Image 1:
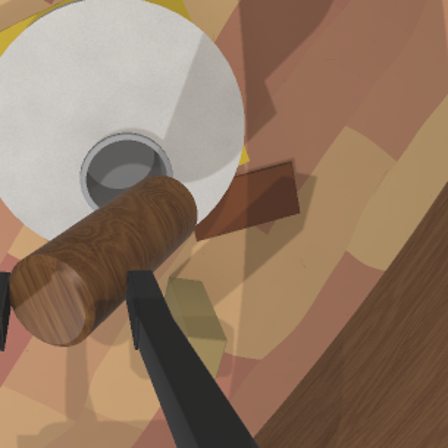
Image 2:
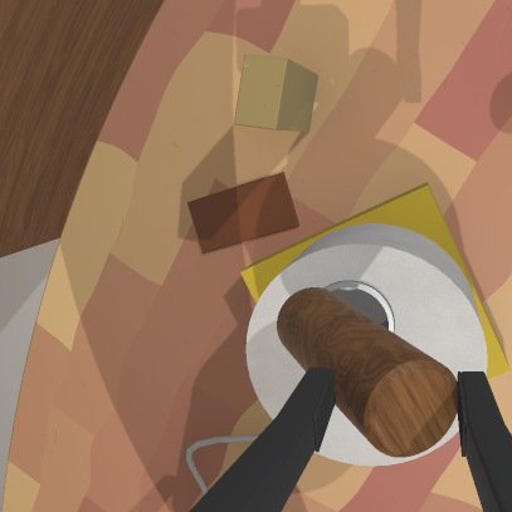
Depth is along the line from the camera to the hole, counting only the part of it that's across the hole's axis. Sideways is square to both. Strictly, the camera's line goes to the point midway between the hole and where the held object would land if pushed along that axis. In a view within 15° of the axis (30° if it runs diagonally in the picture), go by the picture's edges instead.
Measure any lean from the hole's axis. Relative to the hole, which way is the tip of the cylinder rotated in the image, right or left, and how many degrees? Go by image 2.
Left, 26 degrees

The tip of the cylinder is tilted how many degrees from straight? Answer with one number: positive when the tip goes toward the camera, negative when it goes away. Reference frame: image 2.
-16°

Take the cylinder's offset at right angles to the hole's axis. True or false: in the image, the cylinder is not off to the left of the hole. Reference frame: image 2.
False

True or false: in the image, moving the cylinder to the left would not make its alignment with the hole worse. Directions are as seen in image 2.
False

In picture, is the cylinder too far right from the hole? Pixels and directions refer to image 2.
No
